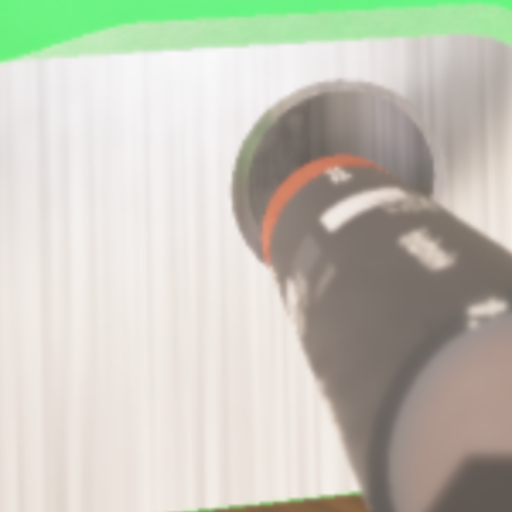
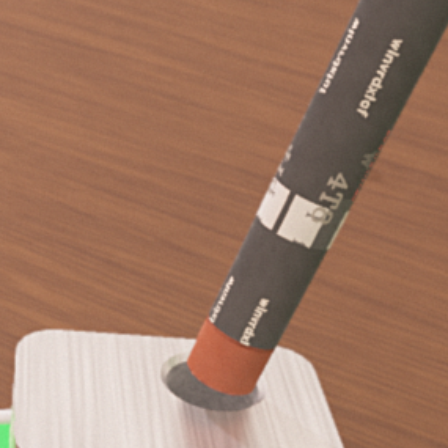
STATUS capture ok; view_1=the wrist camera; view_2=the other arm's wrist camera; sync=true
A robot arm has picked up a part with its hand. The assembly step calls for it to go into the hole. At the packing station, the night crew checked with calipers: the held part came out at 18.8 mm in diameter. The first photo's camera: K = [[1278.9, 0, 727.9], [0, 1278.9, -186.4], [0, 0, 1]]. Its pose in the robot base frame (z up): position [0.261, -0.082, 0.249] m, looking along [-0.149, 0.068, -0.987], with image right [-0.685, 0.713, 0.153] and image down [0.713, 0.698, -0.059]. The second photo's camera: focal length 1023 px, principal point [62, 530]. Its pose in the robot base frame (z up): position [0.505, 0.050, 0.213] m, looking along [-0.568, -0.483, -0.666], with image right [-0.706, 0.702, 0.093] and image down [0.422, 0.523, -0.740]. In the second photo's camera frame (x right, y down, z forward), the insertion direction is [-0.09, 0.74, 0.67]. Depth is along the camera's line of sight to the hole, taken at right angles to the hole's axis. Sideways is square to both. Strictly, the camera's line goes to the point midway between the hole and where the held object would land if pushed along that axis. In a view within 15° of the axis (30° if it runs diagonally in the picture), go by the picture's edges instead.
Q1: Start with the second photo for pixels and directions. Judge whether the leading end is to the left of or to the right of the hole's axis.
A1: right
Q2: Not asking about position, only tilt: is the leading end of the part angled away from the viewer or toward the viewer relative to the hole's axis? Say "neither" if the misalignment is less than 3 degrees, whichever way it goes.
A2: toward
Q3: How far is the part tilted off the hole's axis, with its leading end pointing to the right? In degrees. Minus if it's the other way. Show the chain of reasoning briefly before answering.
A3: Leading end at [218, 377]
50 mm back along its center line: [311, 193]
If it were straight, that would be at [262, 189]
The difference has a component of 49.9 px to the right
At about 4.45 px/mm, that's 49.9 / 4.45 = 11.2 mm
Its back end leans asin(11.2 / 50) = 13° that way, so its leading end points to the left
Final answer: -13
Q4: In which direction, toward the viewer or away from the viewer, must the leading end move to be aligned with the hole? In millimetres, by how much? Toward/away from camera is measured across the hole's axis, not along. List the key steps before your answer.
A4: The second photo: leading end at [218, 377], hole at [213, 379]
The first photo: leading end at [336, 227], hole at [340, 184]
Let g be the gap along the axis, d the offset away from the second photo's camera, and s the offset to the right in the second photo
s ≈ 1.1 mm
In the second photo it looks 0.9 mm out along the axis: 0.85 g + 0.53 d = 0.9
In the first photo it looks 4.8 mm out along the axis: 0.25 g - 0.91 d - 0.33 s = 4.8
Solving: g = 3.9 mm, d = -4.6 mm
Final answer: away, 4.6 mm
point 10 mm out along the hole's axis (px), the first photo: [328, 202]
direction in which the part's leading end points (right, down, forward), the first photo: [-0.39, 0.15, 0.91]
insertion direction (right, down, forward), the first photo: [-0.15, 0.06, 0.99]
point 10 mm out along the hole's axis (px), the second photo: [221, 347]
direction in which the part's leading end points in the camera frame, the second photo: [-0.34, 0.76, 0.56]
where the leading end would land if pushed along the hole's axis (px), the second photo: [215, 389]
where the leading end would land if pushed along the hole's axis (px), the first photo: [340, 220]
